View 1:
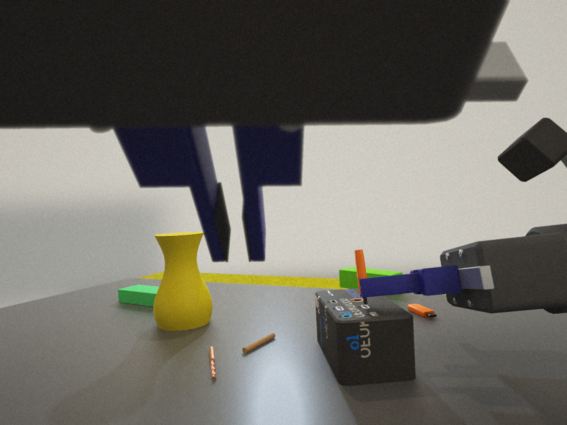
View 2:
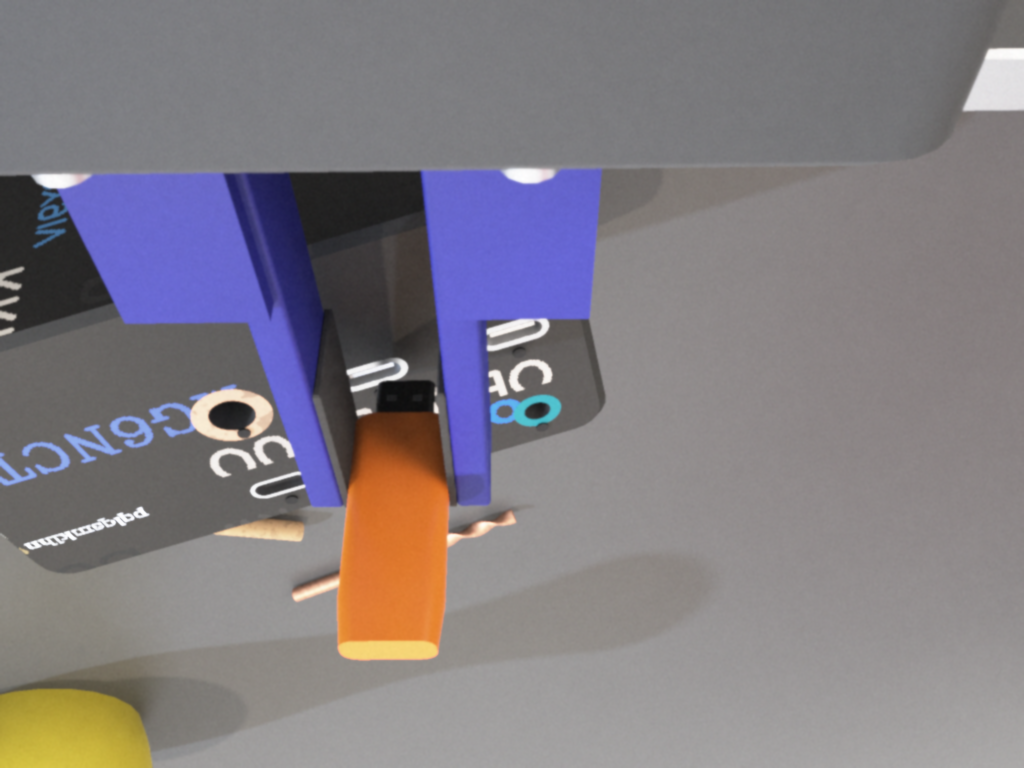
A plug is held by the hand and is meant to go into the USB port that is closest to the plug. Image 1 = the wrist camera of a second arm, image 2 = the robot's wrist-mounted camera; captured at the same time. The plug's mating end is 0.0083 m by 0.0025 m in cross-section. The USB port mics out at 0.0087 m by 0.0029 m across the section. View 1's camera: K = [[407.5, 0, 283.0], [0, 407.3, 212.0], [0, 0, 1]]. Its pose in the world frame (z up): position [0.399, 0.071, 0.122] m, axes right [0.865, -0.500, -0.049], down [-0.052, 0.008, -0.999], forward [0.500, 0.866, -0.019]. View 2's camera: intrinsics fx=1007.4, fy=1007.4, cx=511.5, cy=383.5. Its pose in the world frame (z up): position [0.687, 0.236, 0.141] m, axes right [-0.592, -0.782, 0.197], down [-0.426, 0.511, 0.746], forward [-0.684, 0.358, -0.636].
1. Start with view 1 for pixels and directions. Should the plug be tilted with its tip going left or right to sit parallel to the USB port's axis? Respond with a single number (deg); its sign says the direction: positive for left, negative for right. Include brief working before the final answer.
Tip at (365, 304)
30 mm back along its center line: (360, 263)
If it were straight, that would be at (363, 263)
The difference has a component of 3.6 px left
At about 1.38 px/mm, that's 3.6 / 1.38 = 2.6 mm
Its tail end leans asin(2.6 / 30) = 5° that way, so its tip points right
Answer: 5
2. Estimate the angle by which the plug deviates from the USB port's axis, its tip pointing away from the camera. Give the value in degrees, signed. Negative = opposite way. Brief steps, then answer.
If it were straight, the plug would be seen about 76° from end-on
It's seen about 87° from end-on
Its tail end leans 87 - 76 = 11° farther from the camera, so its tip points closer to the camera
Answer: -11
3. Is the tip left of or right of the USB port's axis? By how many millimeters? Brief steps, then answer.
Tip at (365, 304), USB port at (365, 306)
Gap along the axis ≈ 3.0 mm
Pushed straight in, it lands at (365, 308)
Its miss has a component of 0.7 px right
Scale that way ≈ 1.38 px/mm
Offset = 0.7 / 1.38 = 0.5 mm
Answer: right, 0.5 mm
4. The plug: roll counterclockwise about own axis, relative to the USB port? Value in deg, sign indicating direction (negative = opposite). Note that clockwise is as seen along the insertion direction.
-11
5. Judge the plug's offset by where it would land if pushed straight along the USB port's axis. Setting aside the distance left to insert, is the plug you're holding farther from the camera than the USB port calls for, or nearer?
Nearer
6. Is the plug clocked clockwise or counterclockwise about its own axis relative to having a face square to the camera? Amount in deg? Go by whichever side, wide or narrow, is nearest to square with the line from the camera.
Can't tell exactly from this view: probably between 17° clockwise and 23° counterclockwise. I'd look again from closer, or from another side.
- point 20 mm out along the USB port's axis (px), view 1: (363, 279)
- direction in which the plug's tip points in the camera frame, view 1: [0.10, 0.98, -0.18]
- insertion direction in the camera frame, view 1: [0.05, 1.00, 0.02]
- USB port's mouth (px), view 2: (372, 374)
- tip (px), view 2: (406, 384)
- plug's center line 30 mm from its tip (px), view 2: (393, 576)
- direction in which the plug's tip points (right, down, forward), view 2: [-0.01, -0.81, 0.59]
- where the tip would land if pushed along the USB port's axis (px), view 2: (404, 368)
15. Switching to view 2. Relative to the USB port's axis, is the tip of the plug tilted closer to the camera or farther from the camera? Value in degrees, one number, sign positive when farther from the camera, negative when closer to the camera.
-4
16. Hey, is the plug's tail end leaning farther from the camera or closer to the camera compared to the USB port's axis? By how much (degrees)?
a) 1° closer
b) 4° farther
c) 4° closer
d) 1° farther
b
